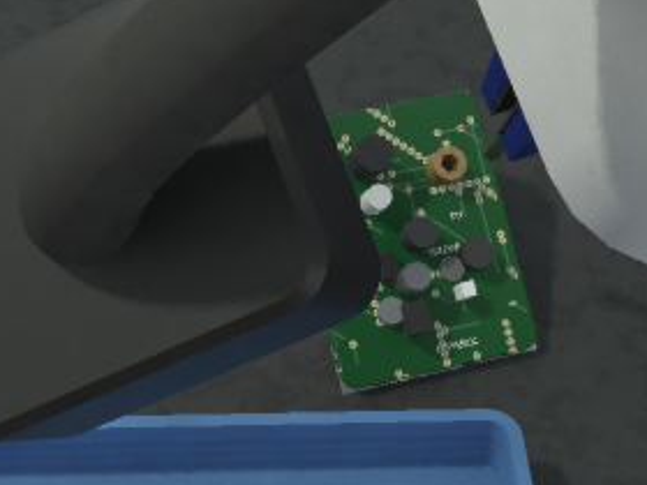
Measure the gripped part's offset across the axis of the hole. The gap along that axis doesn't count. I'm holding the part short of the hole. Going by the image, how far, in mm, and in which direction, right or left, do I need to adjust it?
3.0 mm, left
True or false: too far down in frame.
True
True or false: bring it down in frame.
False
